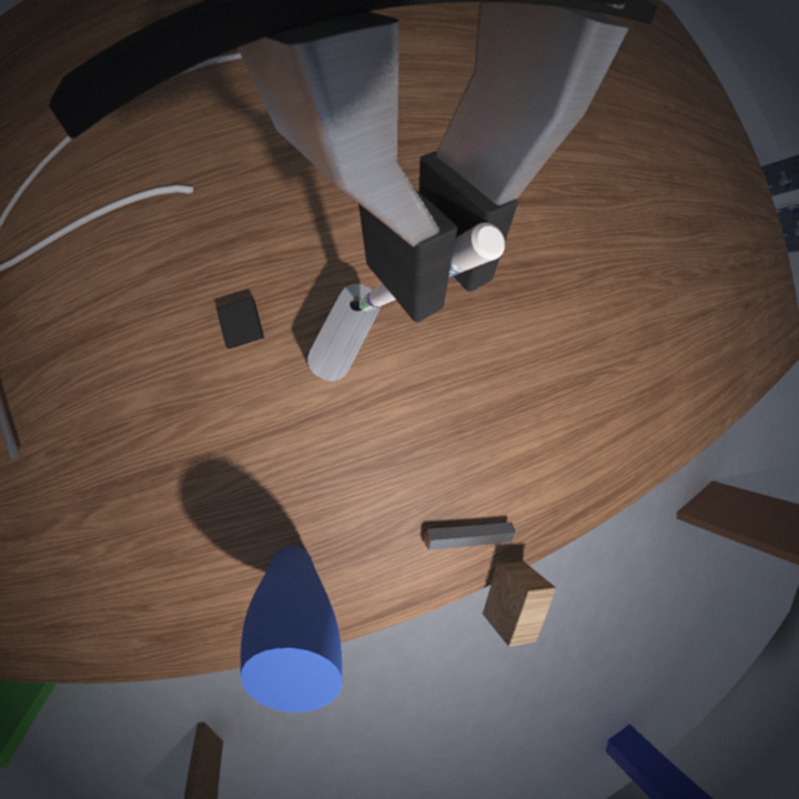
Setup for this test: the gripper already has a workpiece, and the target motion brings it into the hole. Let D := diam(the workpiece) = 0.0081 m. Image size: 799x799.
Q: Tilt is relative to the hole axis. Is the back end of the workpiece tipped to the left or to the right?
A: right
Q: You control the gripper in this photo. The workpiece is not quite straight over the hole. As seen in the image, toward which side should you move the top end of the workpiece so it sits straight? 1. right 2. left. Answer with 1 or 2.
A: 2
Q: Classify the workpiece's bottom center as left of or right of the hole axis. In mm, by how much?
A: 2 mm right
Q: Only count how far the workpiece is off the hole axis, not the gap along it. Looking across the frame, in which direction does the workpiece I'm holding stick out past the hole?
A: To the right.
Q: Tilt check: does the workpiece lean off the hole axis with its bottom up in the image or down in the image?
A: up
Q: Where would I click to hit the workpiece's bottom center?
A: (360, 307)
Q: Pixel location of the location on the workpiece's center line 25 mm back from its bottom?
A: (369, 301)
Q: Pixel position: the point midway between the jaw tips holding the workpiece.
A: (429, 269)
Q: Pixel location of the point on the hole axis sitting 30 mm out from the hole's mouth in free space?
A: (365, 293)
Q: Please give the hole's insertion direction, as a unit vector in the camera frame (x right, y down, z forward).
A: [-0.24, -0.07, 0.97]
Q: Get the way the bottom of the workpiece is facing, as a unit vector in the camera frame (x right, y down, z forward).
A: [-0.29, -0.13, 0.95]
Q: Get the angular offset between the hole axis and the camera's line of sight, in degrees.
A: 12.7
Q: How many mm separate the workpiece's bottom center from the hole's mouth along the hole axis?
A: Hard to tell from nearly end-on: probably 0 to 8 mm. A side view would help.
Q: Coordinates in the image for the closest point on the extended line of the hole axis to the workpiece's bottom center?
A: (357, 304)
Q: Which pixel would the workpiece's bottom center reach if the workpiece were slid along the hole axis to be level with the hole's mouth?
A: (360, 307)
